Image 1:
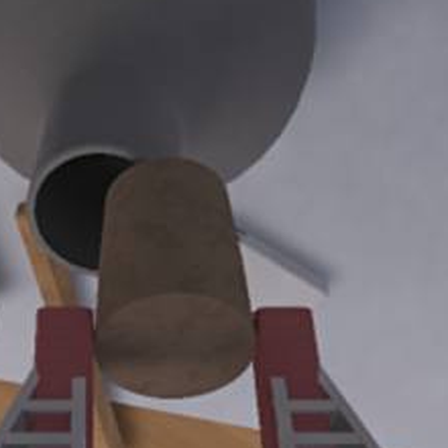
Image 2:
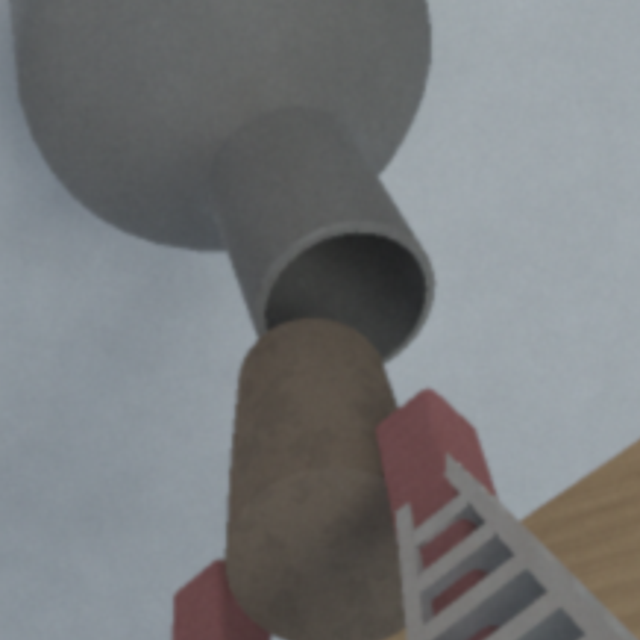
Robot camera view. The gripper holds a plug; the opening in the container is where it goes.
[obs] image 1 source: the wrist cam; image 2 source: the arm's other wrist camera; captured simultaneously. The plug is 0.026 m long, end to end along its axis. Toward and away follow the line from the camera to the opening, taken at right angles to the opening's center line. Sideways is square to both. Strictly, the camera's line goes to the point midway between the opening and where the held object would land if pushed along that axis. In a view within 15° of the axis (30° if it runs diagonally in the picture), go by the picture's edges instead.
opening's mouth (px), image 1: (101, 214)
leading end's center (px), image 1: (167, 205)
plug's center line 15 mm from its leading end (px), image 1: (171, 282)
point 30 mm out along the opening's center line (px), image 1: (82, 338)
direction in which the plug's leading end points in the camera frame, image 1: [0.00, -0.78, 0.62]
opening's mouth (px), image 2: (346, 304)
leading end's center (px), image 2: (312, 384)
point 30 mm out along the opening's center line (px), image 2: (446, 512)
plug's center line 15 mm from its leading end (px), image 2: (323, 475)
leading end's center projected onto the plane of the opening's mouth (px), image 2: (307, 372)
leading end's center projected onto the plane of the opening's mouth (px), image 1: (167, 197)

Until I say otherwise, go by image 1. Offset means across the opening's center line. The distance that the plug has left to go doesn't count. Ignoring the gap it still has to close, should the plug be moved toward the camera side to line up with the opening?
No

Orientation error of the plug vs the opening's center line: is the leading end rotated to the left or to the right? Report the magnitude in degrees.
5° left

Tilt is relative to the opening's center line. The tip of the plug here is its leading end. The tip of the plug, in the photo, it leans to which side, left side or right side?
left

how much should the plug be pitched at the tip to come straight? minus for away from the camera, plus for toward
-12°

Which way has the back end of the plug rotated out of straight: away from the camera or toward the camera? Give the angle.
Away from the camera, 12°

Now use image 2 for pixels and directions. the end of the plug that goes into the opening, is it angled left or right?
right

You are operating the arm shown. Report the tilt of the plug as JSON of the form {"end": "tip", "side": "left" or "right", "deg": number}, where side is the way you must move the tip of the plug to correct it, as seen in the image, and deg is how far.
{"end": "tip", "side": "left", "deg": 9}
